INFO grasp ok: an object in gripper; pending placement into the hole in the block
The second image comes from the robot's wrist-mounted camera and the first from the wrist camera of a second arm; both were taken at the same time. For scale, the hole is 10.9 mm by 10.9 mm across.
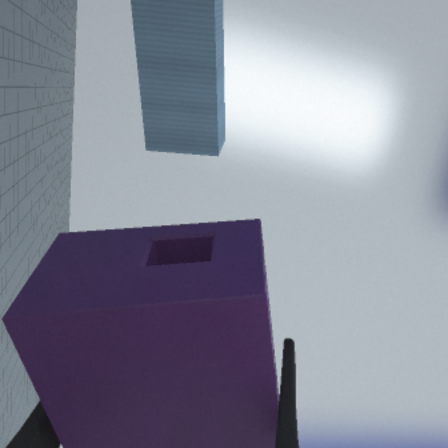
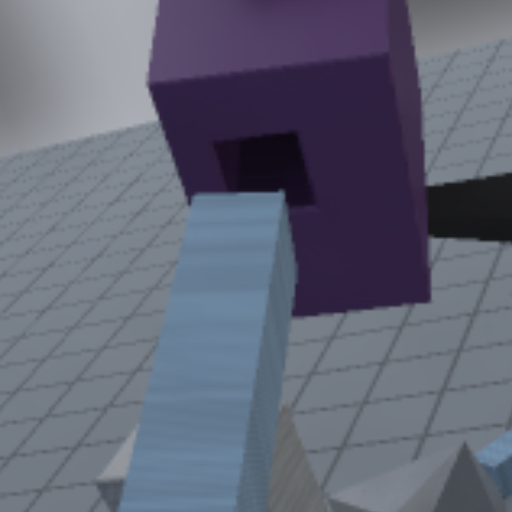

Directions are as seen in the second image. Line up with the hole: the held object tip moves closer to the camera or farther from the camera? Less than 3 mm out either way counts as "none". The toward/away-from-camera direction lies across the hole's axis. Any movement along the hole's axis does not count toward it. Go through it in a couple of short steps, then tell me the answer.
The second image: tip at (246, 234), hole at (264, 177)
The first image: tip at (188, 144), hole at (180, 248)
Let g be the gap along the axis, d the offset away from the second image's camera, and s the offset to the right in the second image
s ≈ -1.8 mm
In the second image it looks 6.7 mm out along the axis: 0.58 g + 0.81 d + 0.01 s = 6.7
In the first image it looks 15.5 mm out along the axis: 0.91 g + 0.19 d - 0.36 s = 15.5
Solving: g = 17.2 mm, d = -4.0 mm
Answer: farther

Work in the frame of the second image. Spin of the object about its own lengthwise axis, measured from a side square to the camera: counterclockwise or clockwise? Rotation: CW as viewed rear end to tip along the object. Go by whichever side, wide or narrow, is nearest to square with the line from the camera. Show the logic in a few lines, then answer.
Across its tip, its midline runs from (202, 236) to (290, 232)
Square to the camera, that would run from (202, 222) to (290, 245)
So it's rolled about 19° counterclockwise
Answer: counterclockwise

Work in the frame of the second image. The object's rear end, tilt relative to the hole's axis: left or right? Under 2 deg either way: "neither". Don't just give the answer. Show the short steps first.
Tip at (246, 234)
30 mm back along its center line: (218, 390)
If it were straight, that would be at (234, 415)
The difference has a component of 17.1 px left
At about 9.6 px/mm, that's 17.1 / 9.6 = 1.8 mm
Its rear end leans asin(1.8 / 30) = 3° that way, so its tip points right
Answer: left

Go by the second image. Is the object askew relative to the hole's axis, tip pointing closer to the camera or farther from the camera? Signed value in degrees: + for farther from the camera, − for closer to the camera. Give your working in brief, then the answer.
If it were straight, the object would be seen about 38° from end-on
It's seen about 32° from end-on
Its rear end leans 38 - 32 = 6° closer to the camera, so its tip points farther from the camera
Answer: +6

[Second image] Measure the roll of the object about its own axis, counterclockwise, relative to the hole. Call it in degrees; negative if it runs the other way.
-4

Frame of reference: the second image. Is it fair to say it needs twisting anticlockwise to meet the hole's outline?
Yes
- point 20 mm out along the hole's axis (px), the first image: (155, 127)
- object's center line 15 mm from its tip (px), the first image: (181, 33)
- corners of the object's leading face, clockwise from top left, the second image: (193, 194), (283, 191), (297, 272), (211, 275)
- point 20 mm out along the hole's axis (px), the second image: (258, 279)
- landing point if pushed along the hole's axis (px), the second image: (252, 147)
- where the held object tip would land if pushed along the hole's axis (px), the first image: (205, 245)
